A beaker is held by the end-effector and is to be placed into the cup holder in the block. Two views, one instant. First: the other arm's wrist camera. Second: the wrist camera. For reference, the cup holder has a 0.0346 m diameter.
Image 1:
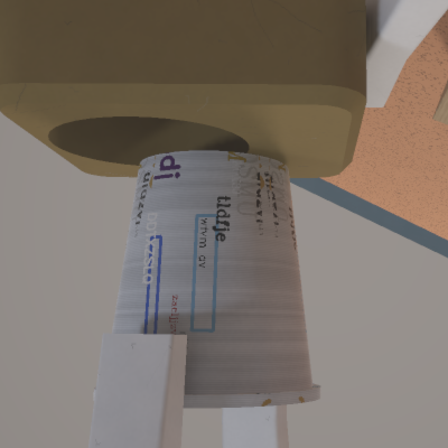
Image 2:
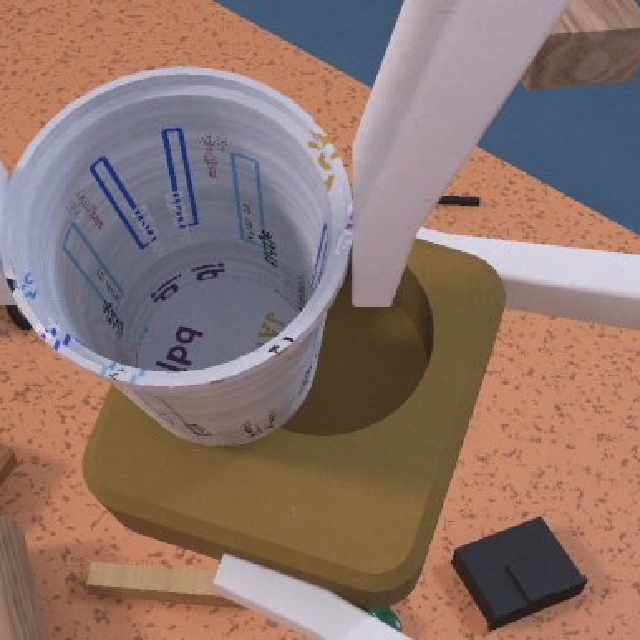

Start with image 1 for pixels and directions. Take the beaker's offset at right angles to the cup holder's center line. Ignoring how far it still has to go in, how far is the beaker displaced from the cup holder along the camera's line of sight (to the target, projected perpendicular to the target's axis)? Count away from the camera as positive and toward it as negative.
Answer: +11.2 mm

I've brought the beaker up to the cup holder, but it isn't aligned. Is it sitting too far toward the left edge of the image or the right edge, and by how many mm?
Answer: The right edge, 11.7 mm

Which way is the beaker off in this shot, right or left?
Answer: It's off to the right.
